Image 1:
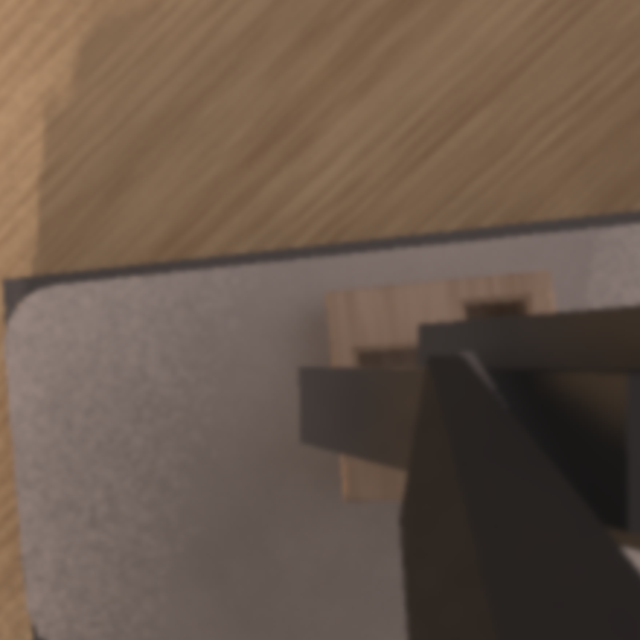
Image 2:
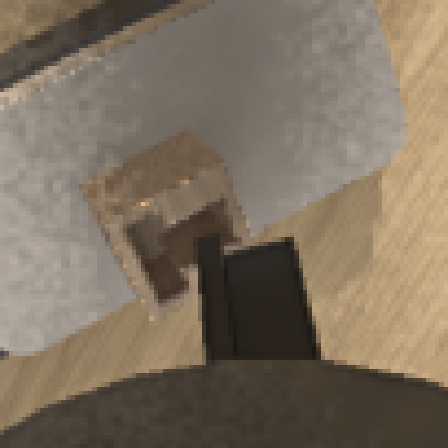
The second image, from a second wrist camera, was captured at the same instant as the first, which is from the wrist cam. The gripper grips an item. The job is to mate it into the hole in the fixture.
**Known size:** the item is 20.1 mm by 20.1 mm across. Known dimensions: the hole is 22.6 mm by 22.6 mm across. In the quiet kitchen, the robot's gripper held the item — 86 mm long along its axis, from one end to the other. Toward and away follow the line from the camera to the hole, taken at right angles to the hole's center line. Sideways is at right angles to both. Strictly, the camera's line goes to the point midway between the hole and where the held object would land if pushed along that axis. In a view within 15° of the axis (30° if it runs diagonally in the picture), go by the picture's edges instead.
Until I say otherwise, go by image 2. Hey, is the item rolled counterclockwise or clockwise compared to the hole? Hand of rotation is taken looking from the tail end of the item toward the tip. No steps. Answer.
clockwise
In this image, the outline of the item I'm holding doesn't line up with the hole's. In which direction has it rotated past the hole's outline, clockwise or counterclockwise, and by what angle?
Clockwise, 5°.
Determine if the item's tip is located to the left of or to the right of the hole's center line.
right
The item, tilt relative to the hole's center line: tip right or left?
right
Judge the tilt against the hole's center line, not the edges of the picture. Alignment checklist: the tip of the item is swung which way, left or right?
right
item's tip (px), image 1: (379, 404)
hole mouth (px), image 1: (445, 388)
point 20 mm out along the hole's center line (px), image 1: (447, 394)
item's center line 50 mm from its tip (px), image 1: (546, 424)
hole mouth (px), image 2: (187, 244)
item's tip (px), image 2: (252, 265)
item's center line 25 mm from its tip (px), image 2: (264, 337)
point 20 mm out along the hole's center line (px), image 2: (218, 284)
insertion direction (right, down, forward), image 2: [-0.41, -0.53, 0.74]
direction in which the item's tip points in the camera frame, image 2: [-0.12, -0.65, 0.75]
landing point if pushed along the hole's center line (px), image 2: (217, 225)
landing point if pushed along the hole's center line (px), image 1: (385, 397)
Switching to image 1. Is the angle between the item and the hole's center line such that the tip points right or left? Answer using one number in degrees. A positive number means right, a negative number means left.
-18
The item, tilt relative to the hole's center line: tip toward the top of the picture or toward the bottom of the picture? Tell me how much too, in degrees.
down, 1 degree
